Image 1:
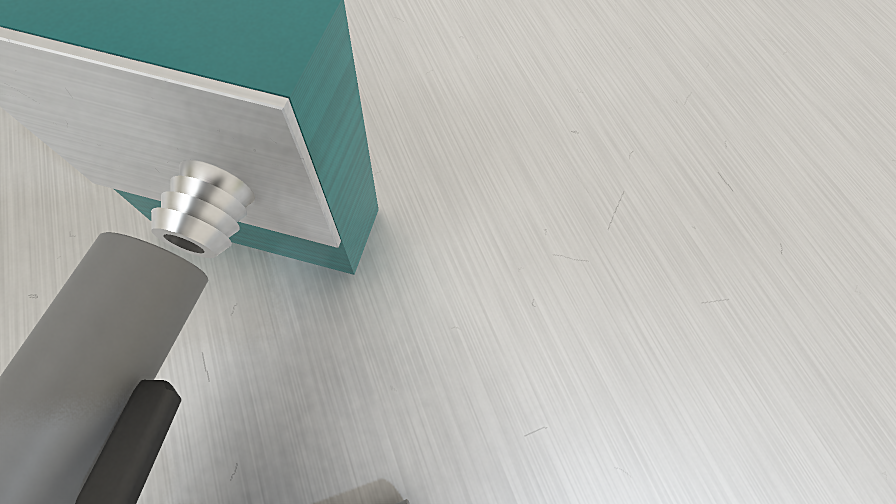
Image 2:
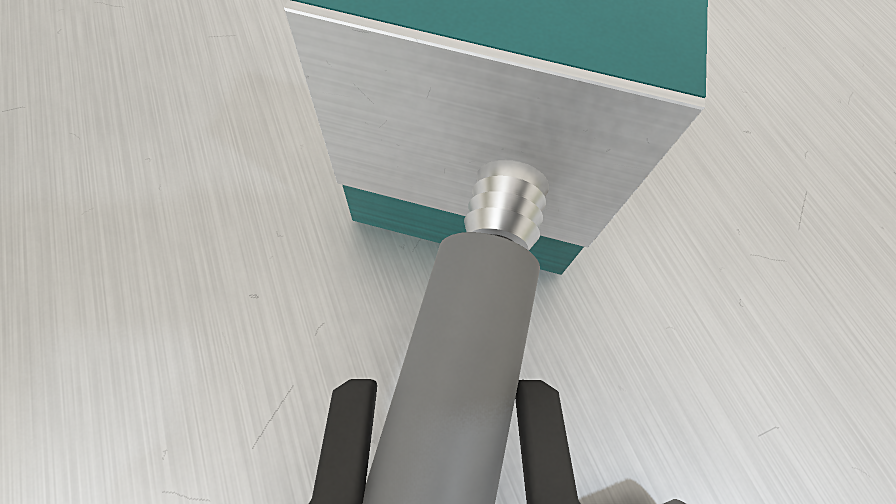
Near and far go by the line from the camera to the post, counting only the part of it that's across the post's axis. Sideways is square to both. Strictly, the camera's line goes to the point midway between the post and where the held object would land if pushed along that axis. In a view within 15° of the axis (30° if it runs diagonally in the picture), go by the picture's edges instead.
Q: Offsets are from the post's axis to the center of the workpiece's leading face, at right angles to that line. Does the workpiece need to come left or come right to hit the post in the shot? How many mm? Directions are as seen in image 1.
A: Right, 3 mm
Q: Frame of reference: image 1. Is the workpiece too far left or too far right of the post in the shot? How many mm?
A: Left, 3 mm
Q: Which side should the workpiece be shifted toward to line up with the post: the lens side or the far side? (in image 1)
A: the far side
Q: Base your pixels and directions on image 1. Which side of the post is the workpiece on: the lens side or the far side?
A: the lens side
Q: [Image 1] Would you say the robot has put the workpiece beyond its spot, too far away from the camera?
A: No
